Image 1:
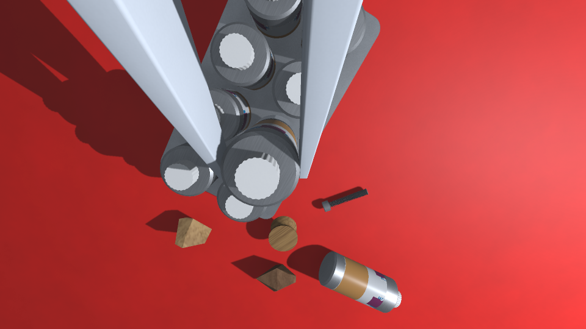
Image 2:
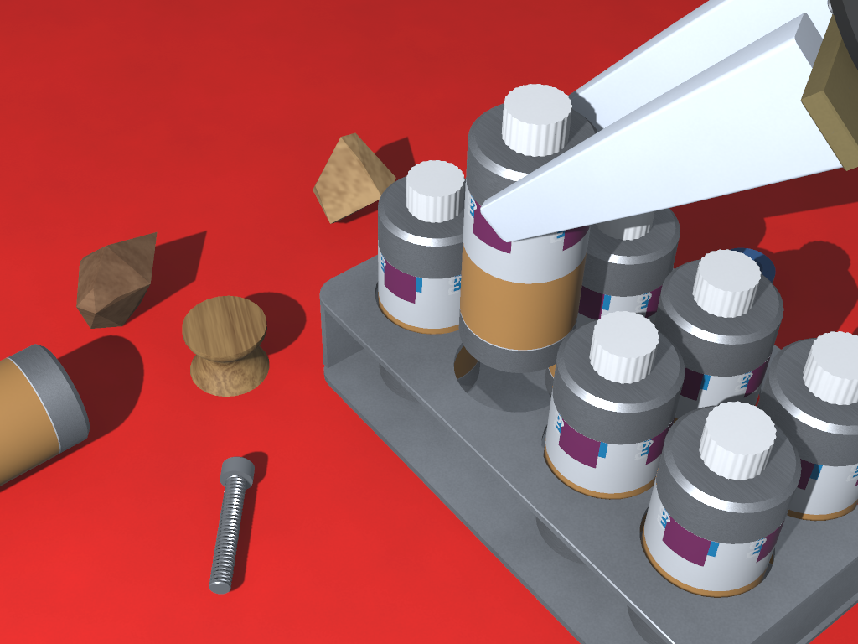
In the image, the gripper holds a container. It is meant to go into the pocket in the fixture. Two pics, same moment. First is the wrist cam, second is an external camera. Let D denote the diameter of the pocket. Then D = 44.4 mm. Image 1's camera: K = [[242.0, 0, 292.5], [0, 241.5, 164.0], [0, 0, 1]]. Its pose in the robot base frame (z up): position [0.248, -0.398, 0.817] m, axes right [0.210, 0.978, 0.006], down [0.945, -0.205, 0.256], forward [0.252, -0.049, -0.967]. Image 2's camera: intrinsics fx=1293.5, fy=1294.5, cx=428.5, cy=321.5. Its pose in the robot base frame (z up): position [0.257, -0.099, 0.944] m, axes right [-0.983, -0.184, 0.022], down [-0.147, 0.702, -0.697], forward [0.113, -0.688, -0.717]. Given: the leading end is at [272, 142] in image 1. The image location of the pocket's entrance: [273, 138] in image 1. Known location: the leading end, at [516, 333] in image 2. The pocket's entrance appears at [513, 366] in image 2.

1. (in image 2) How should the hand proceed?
It's lined up and straight, so slide it straight in.

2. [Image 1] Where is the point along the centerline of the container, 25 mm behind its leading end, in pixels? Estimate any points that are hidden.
[269, 147]

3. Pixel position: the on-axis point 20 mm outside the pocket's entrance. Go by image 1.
[272, 142]

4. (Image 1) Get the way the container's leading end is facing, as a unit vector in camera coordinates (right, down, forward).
[-0.01, -0.26, 0.97]

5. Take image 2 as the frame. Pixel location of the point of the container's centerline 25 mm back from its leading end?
[521, 284]

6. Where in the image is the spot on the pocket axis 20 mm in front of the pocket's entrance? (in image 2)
[517, 328]

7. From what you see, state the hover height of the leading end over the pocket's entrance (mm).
17.0

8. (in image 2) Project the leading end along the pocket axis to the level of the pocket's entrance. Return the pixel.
[513, 365]

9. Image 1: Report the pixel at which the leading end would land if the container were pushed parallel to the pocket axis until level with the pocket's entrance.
[273, 139]

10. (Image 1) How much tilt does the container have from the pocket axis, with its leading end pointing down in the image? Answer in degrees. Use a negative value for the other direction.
0
